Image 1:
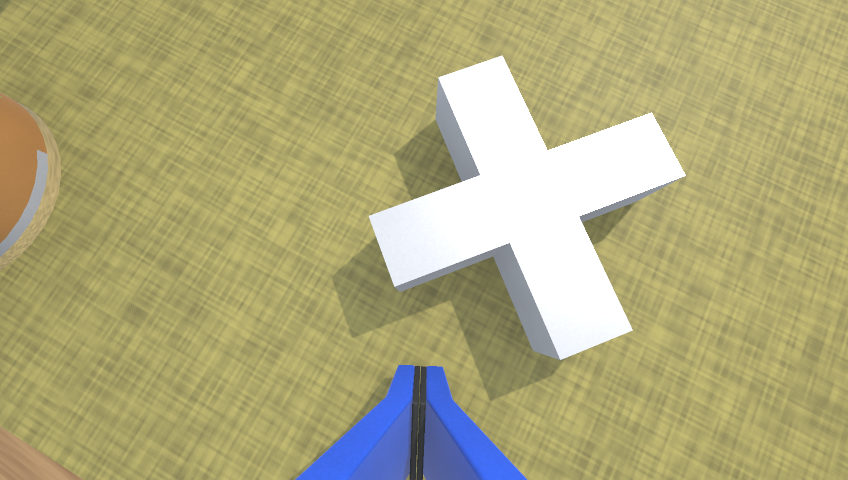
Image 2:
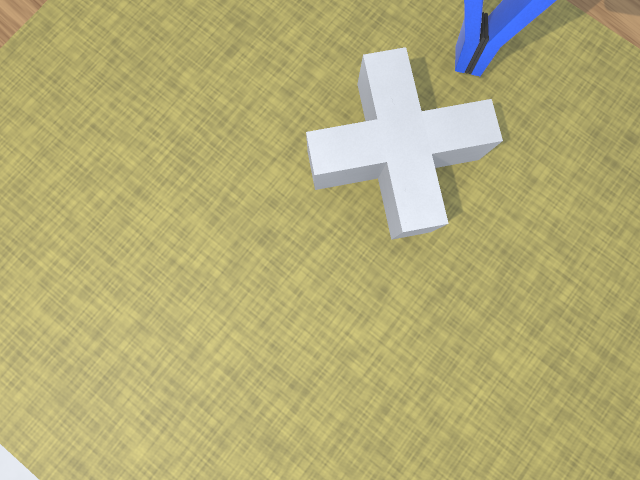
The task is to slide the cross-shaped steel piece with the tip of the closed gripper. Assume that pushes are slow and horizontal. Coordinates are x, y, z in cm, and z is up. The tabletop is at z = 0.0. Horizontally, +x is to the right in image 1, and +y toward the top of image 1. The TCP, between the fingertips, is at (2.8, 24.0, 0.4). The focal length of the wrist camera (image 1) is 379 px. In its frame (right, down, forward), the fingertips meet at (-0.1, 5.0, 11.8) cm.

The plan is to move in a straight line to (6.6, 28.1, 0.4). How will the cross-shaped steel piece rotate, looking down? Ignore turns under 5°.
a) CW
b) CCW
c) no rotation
b
